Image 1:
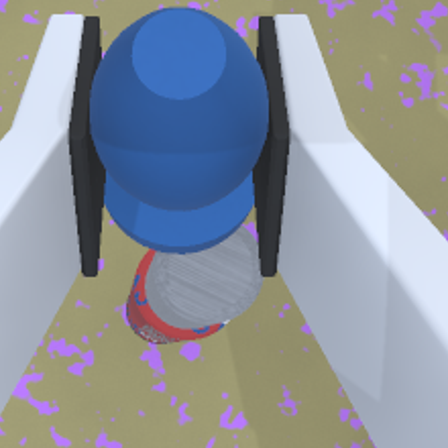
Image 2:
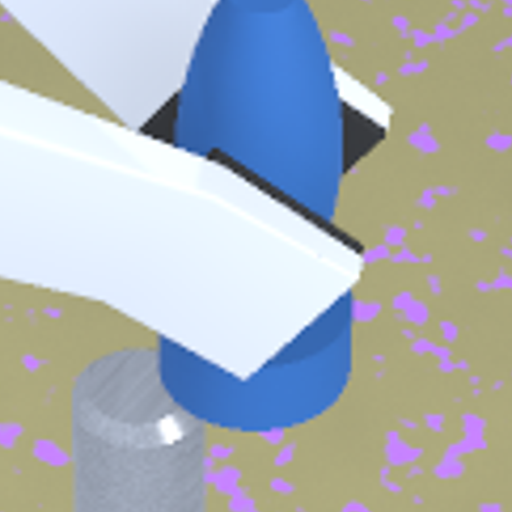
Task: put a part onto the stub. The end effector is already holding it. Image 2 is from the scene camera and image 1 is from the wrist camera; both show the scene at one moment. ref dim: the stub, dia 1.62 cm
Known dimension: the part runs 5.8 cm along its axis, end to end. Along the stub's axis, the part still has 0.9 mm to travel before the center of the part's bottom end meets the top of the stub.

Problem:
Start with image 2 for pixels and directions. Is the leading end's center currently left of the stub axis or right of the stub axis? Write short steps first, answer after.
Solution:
Leading end at (254, 366), stub at (138, 386)
Gap along the axis ≈ 0.9 mm
Pushed straight on, it lands at (254, 371)
Its miss has a component of 115.7 px right
Scale that way ≈ 8.34 px/mm
Offset = 115.7 / 8.34 = 13.9 mm
Answer: right
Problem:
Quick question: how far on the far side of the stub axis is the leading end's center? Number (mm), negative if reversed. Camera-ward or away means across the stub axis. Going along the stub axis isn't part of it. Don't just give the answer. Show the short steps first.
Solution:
Leading end at (254, 366), stub at (138, 386)
Gap along the axis ≈ 0.9 mm
Pushed straight on, it lands at (254, 371)
Its miss has a component of 15.4 px farther from the camera
Scale that way ≈ 6.14 px/mm
Offset = 15.4 / 6.14 = 2.5 mm
Answer: +2.5
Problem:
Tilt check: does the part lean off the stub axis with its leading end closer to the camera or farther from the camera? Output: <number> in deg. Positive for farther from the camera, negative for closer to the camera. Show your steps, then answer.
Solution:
If it were straight, the part would be seen about 43° from end-on
It's seen about 46° from end-on
Its rear end leans 46 - 43 = 3° farther from the camera, so its leading end points closer to the camera
Answer: -3
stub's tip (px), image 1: (210, 267)
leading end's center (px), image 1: (179, 175)
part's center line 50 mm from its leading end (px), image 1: (179, 80)
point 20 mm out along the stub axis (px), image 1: (226, 253)
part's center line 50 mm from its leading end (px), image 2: (261, 47)
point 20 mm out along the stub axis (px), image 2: (137, 271)
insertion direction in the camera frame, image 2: [-0.04, 0.69, 0.72]
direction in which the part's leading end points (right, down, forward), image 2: [-0.04, 0.74, 0.67]
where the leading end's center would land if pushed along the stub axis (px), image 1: (178, 176)
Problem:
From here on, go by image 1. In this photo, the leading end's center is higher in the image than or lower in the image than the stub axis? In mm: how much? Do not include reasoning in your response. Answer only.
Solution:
higher, 13.3 mm
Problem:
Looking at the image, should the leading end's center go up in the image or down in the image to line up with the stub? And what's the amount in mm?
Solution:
down, 13.3 mm
